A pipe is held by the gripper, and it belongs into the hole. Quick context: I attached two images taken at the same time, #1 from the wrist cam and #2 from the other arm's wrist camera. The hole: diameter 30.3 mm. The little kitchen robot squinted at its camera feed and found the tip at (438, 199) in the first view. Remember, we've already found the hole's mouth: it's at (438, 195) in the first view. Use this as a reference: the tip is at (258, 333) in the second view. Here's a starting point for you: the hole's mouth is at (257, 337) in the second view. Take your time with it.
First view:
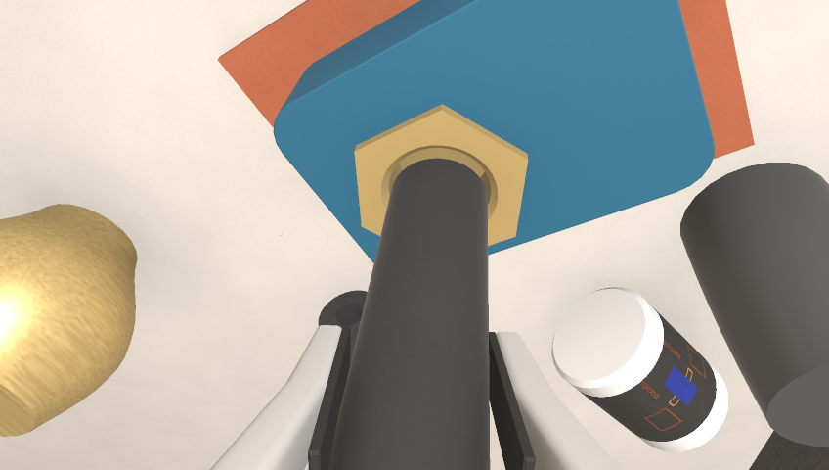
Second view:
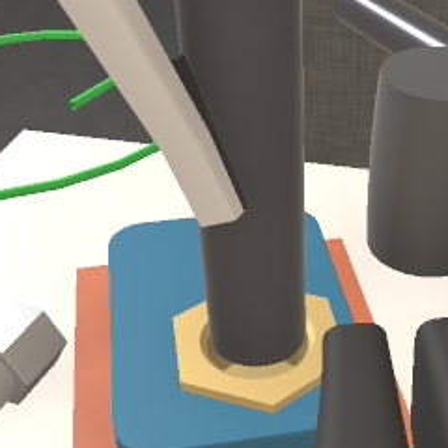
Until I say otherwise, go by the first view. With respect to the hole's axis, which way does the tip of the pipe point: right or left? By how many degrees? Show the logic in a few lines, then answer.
Tip at (438, 199)
50 mm back along its center line: (423, 337)
If it were straight, that would be at (423, 338)
The difference has a component of 0.0 px left
At about 4.6 px/mm, that's 0.0 / 4.6 = 0.0 mm
Its back end leans asin(0.0 / 50) = 0° that way
Answer: 0°
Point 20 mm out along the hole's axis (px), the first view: (433, 241)
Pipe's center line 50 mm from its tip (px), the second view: (249, 189)
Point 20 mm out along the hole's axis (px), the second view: (255, 285)
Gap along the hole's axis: 1.7 mm
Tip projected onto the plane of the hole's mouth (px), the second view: (258, 337)
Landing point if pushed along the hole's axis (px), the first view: (439, 196)
